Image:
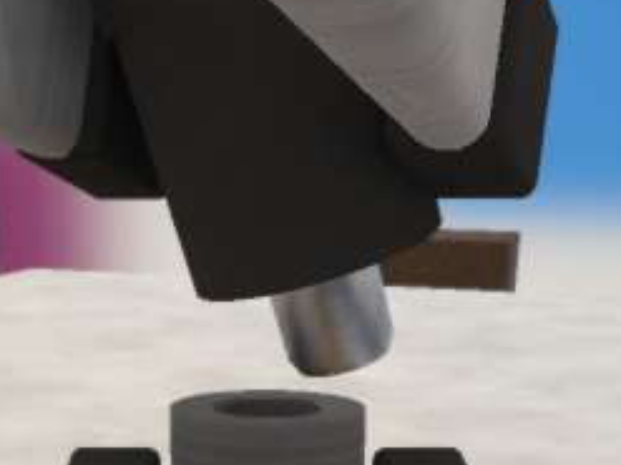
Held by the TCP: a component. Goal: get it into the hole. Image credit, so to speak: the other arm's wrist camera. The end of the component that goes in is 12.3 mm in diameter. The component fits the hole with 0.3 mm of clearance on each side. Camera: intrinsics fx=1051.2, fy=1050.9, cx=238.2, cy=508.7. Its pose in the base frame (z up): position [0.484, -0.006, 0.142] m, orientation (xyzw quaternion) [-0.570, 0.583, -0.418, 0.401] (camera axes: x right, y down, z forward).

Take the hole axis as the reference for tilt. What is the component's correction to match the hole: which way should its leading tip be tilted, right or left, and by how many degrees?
Left, 16 degrees

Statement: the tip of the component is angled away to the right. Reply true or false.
true

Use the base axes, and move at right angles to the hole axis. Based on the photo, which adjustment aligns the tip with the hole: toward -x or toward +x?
+x

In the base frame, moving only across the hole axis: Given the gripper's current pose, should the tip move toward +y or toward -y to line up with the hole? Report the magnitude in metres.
+y, 0.0084 m

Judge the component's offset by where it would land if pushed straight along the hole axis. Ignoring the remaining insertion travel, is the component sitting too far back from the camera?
No.

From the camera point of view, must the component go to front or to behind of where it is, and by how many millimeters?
To behind, 3.7 mm

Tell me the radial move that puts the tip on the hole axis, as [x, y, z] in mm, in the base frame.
[4.5, 8.4, -0.3]

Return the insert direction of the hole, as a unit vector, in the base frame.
[-0.05, -0.01, -1.00]

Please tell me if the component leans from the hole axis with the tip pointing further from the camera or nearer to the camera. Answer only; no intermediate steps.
Further

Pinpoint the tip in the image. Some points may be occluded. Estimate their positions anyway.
(344, 358)

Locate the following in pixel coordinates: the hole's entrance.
(267, 406)

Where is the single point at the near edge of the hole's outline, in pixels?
(265, 416)

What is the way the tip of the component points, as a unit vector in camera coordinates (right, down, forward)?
[0.29, 0.87, 0.39]

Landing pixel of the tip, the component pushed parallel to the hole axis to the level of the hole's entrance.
(342, 413)

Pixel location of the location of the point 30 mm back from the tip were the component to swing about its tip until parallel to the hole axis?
(352, 74)

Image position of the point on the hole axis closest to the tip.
(268, 353)

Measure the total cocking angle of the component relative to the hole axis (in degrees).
19°
